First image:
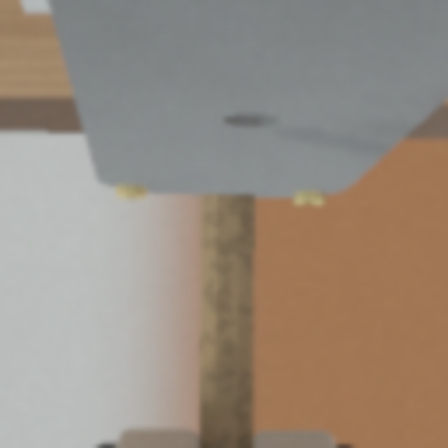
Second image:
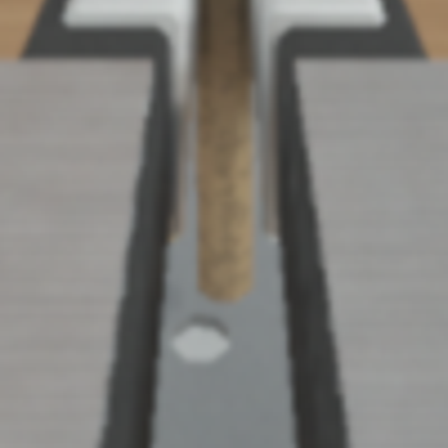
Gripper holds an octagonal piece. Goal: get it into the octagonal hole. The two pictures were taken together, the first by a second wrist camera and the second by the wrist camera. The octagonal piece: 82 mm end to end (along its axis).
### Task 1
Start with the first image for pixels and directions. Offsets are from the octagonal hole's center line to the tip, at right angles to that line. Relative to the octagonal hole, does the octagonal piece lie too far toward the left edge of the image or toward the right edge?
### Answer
It lies too far toward the left edge.
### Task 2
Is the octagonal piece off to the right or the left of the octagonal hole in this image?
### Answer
The left
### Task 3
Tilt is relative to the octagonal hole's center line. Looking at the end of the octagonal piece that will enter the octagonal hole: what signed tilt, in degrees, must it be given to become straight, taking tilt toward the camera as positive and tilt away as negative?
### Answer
-5°
